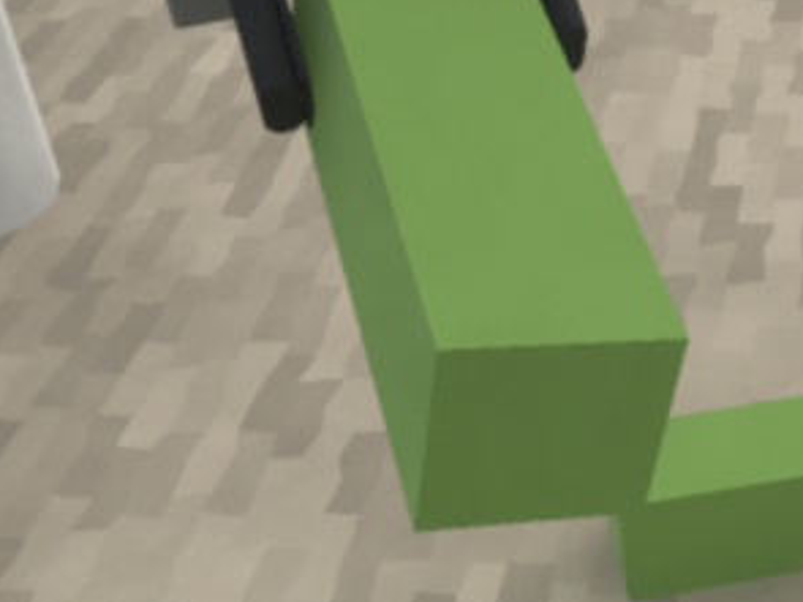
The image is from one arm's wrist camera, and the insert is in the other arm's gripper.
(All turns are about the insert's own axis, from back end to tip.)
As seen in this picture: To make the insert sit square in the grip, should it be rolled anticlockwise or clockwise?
Anticlockwise
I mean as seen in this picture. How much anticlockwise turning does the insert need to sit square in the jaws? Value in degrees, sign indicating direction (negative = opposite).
12.7
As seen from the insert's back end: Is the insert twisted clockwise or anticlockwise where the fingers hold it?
Anticlockwise
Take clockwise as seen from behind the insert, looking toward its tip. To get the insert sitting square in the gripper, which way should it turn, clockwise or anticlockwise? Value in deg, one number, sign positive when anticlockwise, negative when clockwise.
-12.7
